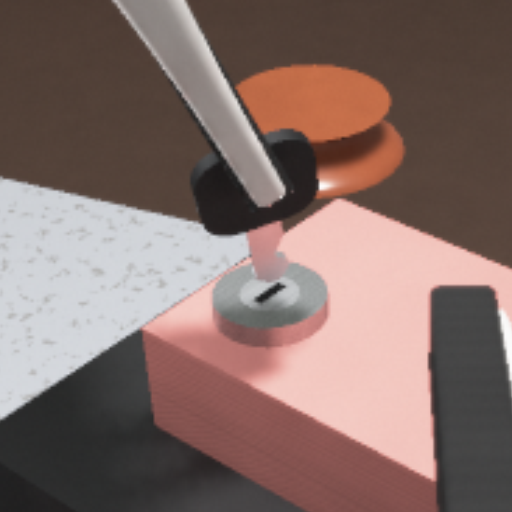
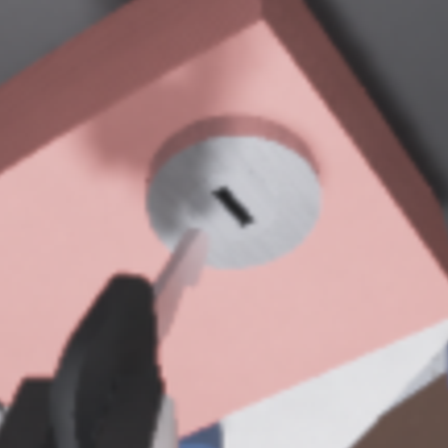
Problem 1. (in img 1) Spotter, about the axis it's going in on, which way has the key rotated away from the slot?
Clockwise
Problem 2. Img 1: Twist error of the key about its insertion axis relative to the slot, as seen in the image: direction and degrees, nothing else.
clockwise 31°
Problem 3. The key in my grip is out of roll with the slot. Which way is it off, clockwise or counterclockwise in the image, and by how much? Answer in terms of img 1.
Clockwise, by 31°.
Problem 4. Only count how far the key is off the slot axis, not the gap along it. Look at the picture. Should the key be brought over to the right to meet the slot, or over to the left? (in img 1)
left
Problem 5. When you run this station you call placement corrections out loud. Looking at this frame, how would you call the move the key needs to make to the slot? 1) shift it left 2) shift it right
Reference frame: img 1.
1
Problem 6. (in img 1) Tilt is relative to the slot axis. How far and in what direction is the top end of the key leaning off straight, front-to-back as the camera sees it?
22° toward the camera
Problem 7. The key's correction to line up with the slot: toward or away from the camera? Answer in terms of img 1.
Away
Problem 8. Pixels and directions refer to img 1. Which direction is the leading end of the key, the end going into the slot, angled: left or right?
right
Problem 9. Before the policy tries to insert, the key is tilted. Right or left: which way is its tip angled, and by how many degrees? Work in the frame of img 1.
Right, 4 degrees
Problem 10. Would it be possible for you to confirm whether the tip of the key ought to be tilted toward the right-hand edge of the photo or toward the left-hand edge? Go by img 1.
It ought to be tilted toward the left-hand edge.
